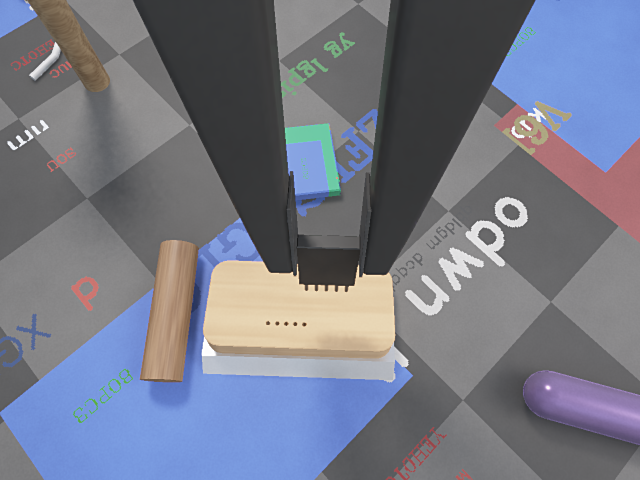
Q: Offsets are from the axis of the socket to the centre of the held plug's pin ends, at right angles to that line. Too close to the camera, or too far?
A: Too far.
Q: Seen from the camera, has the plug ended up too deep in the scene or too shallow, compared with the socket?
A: Too deep
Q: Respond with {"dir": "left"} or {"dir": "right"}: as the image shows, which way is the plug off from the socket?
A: {"dir": "right"}
